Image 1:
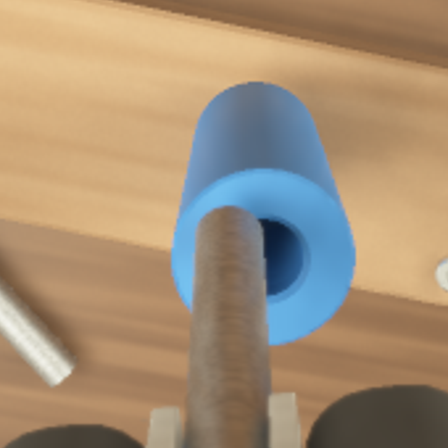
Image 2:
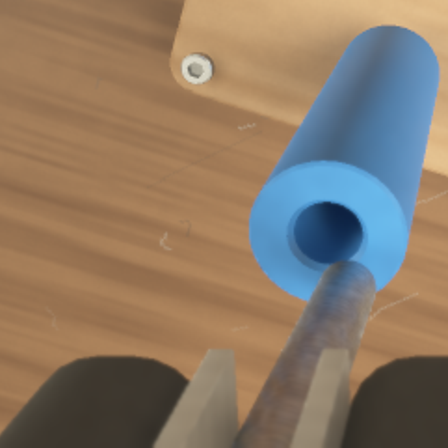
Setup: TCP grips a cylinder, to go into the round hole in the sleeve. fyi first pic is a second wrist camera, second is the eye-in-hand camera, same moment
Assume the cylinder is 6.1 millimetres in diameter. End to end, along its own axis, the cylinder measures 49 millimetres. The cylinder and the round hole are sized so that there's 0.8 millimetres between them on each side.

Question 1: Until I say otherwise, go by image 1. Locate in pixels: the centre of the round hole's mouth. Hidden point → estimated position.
(263, 260)
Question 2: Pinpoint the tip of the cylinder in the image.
(229, 235)
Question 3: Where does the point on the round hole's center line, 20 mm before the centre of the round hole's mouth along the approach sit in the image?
(268, 339)
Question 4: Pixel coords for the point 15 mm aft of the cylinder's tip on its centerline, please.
(229, 328)
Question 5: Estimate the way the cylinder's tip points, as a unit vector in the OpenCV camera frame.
[-0.01, -0.39, 0.92]
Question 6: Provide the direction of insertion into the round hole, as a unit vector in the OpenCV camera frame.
[0.00, -0.18, 0.98]
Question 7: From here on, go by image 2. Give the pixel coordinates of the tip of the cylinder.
(347, 288)
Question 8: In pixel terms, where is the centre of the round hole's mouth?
(327, 236)
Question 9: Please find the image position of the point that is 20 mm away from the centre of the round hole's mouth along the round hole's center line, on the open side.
(279, 360)
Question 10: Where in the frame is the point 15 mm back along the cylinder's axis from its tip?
(319, 355)
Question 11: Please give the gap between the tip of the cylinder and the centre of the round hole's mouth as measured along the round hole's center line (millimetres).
3.8
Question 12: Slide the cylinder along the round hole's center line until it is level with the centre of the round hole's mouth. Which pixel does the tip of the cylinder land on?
(353, 268)
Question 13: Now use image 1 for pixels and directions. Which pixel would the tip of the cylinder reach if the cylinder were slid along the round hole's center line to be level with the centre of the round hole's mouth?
(229, 224)
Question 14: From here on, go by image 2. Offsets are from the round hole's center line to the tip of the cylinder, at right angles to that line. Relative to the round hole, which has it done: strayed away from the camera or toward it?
away
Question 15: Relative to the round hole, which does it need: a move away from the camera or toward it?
toward
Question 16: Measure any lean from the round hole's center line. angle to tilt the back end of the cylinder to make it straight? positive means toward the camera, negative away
-12°
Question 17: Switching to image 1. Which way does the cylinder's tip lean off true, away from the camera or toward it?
Toward
